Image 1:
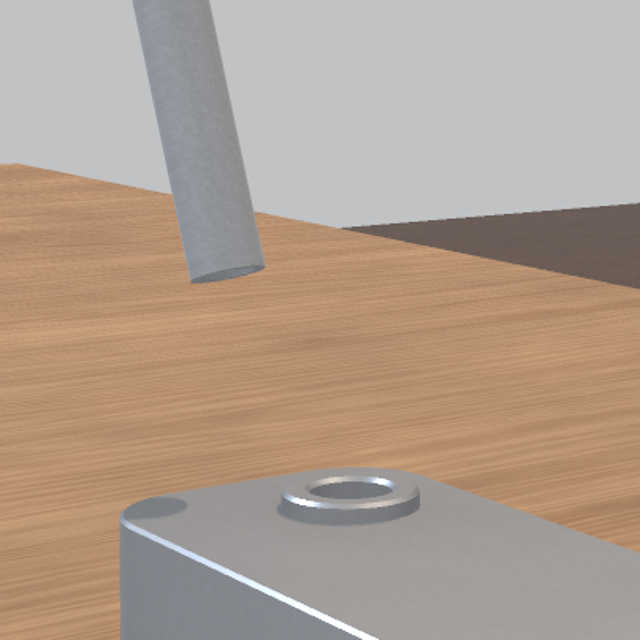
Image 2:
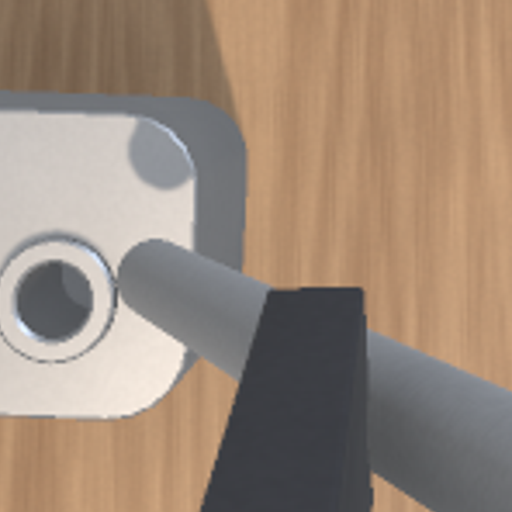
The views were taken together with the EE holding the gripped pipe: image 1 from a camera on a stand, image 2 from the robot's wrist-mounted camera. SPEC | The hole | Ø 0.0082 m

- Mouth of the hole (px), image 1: (351, 487)
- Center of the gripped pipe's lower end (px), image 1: (228, 274)
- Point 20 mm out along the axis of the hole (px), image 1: (352, 289)
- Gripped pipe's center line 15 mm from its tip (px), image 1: (198, 131)
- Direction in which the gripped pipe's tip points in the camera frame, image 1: [0.23, 0.97, -0.10]
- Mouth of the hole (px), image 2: (52, 301)
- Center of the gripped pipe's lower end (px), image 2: (154, 277)
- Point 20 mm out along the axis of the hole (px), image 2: (8, 329)
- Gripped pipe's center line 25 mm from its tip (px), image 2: (205, 305)
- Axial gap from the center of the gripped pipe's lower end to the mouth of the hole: 20.0 mm
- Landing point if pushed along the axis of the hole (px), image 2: (185, 253)
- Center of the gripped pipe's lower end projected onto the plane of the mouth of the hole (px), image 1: (228, 466)
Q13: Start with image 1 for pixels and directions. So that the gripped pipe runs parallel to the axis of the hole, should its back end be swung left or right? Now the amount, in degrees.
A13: 11.6° right
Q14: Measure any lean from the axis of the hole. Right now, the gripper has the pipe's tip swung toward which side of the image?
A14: Right
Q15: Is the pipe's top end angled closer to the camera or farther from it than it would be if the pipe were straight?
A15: It's angled farther from the camera.
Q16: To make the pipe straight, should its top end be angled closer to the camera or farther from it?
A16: It should be angled closer to the camera.
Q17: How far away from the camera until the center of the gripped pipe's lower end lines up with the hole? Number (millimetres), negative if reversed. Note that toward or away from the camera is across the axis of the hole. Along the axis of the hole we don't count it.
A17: -9.5
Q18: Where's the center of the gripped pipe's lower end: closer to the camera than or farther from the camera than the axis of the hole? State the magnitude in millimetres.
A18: 9.5 mm farther
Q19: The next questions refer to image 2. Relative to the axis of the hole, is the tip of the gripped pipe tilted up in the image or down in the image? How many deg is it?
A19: 1.2° down
